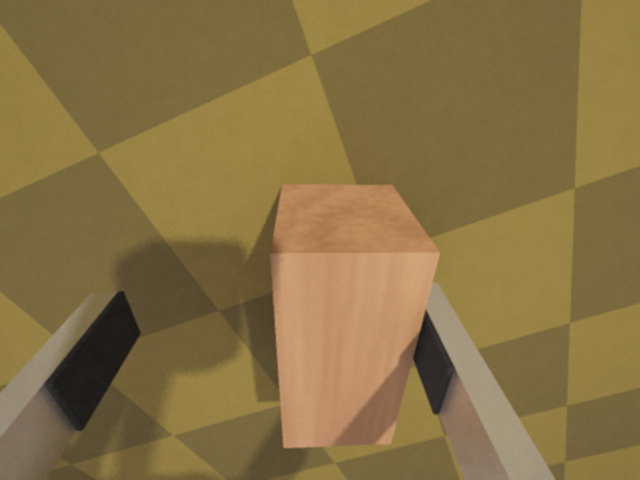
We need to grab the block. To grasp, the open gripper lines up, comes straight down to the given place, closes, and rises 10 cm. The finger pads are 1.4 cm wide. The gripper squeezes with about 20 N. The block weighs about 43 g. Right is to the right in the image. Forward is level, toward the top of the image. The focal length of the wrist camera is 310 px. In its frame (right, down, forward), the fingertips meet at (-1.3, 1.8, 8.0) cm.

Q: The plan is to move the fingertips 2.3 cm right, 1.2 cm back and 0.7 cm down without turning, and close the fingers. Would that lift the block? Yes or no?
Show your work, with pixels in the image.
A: Open fingertips: (235, 324) and (465, 316)
Their height above the table: 1.5 cm
Way in: clear.
The fingers overlap it by 2.1 cm from their tips.
Width at the pads: 3.0 cm
Once gripped, the pads press on it head-on.
Weight: about 43 g
Center of mass: (337, 317), 0.5 cm horizontally from the middle of where it's gripped
The pads can hold that.
Answer: Yes
